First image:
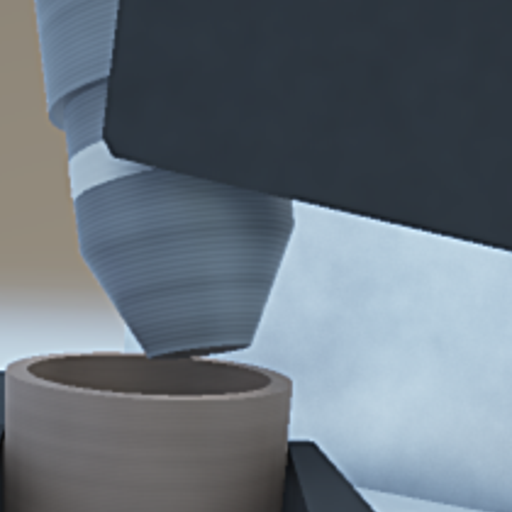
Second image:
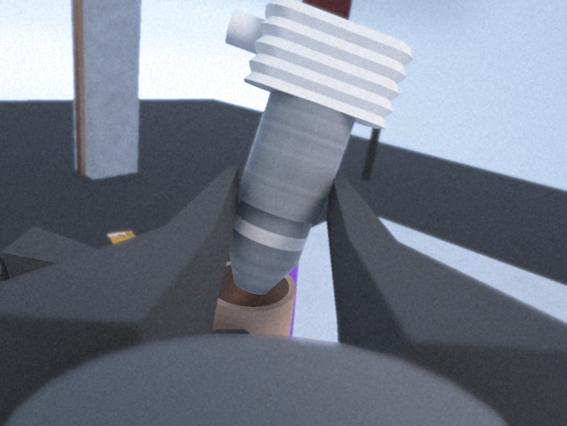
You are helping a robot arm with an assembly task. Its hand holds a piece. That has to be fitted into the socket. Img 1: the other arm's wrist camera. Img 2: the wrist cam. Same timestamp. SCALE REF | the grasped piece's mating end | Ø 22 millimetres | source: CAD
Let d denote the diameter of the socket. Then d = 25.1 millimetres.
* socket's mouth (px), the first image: (149, 373)
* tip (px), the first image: (199, 352)
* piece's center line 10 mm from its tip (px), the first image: (188, 254)
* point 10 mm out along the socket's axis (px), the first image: (154, 273)
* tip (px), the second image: (250, 285)
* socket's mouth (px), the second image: (249, 283)
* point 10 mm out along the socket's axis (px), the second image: (251, 254)
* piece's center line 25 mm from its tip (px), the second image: (277, 207)
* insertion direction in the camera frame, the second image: [-0.11, 0.93, 0.36]
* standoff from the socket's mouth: 2.3 mm
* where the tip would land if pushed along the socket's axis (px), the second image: (250, 292)
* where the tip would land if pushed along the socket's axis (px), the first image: (198, 374)
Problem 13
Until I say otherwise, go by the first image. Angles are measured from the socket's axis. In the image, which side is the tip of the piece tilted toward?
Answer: Right
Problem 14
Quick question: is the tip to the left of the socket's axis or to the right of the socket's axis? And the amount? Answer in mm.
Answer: 5.0 mm right
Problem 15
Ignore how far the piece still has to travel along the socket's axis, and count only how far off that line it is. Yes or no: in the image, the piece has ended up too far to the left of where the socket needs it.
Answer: No
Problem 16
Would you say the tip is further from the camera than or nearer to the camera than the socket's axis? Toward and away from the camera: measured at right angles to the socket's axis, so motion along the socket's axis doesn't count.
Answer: further
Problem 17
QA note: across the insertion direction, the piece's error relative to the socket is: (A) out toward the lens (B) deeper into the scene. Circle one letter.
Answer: B
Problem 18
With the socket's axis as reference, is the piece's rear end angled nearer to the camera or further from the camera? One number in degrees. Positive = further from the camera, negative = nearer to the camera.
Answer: 13.1
